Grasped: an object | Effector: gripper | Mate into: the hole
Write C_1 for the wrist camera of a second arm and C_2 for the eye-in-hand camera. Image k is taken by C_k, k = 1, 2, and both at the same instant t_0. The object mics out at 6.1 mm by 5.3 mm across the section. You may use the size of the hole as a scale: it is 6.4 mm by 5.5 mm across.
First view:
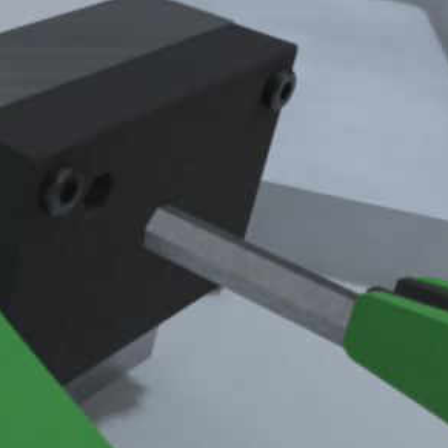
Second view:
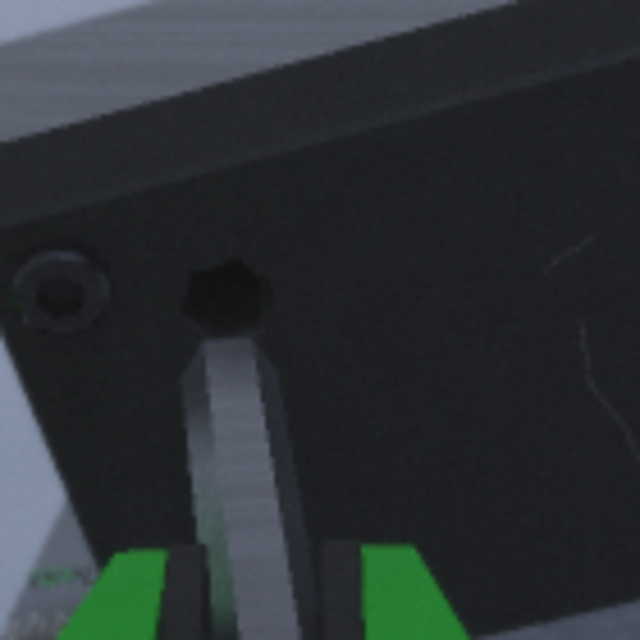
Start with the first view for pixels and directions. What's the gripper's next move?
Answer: Swing the object's tail end 4 deg nearer to the camera, pivoting on its tip. Roll it 14 deg anticlockwise, as seen from its tail end. Then slide it straight in.
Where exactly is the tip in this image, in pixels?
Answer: [153, 224]
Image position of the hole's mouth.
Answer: [99, 194]
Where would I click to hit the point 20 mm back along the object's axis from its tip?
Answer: [319, 305]
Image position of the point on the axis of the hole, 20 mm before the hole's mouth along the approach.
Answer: [244, 270]
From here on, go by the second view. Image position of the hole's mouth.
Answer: [227, 302]
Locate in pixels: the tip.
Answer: [228, 371]
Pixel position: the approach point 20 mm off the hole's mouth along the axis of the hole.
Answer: [230, 482]
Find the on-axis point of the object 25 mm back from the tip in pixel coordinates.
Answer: [264, 626]
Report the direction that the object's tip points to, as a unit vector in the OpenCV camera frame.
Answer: [-0.07, -0.47, 0.88]
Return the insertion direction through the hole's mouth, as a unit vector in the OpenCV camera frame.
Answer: [0.00, -0.48, 0.88]
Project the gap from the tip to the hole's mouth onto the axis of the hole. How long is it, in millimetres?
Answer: 8.1 mm
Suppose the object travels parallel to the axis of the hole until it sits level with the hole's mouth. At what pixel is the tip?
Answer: [227, 303]
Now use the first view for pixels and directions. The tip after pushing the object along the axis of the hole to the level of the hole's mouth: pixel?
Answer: [99, 195]
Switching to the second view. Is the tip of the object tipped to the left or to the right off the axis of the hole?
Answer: Left
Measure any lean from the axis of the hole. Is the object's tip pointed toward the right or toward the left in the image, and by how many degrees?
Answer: Toward the left, 4°
